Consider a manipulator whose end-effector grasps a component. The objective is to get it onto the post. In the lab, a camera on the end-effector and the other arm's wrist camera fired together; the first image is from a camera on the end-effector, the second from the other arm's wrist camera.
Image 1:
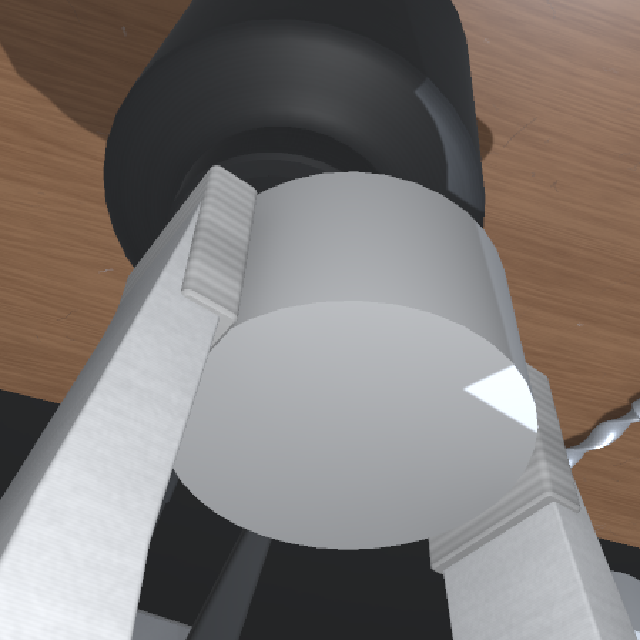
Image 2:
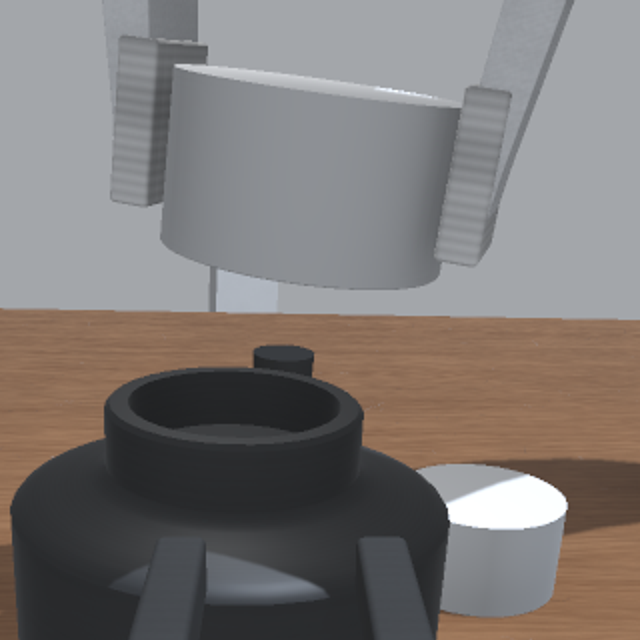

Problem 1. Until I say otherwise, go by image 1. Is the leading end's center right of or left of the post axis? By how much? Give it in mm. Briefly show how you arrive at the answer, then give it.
Leading end at (349, 308), post at (280, 264)
Gap along the axis ≈ 26.0 mm
Pushed straight on, it lands at (358, 230)
Its miss has a component of 70.2 px right
Scale that way ≈ 4.93 px/mm
Offset = 70.2 / 4.93 = 14.2 mm
Final answer: right, 14.2 mm

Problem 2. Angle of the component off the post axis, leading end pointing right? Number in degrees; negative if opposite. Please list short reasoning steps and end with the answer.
Leading end at (349, 308)
30 mm back along its center line: (349, 439)
If it were straight, that would be at (335, 432)
The difference has a component of 15.9 px right
At about 6.79 px/mm, that's 15.9 / 6.79 = 2.3 mm
Its back end leans asin(2.3 / 30) = 4° that way, so its leading end points left
Final answer: -4

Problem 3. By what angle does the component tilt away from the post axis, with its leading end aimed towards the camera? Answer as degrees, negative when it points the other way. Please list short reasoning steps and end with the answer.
If it were straight, the component would be seen about 37° from end-on
It's seen about 40° from end-on
Its back end leans 40 - 37 = 3° away from the camera, so its leading end points towards the camera
Final answer: 3

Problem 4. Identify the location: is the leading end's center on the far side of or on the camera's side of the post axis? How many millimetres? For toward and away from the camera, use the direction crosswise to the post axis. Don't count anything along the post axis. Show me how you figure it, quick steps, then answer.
Image 1: leading end at (349, 308), post at (280, 264)
Image 2: leading end at (300, 253), post at (235, 401)
Let g be the gap along the axis, d the offset away from image 1's camera, and s the offset to the right in image 1
s ≈ 14.2 mm
In image 1 it looks 4.5 mm out along the axis: 0.57 g + 0.82 d - 0.06 s = 4.5
In image 2 it looks 29.0 mm out along the axis: 0.95 g - 0.3 d + 0.05 s = 29.0
Solving: g = 26.1 mm, d = -11.6 mm
Final answer: camera's side, 11.6 mm
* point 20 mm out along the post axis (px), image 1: (266, 324)
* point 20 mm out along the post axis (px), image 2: (237, 297)
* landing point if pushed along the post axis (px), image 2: (293, 381)
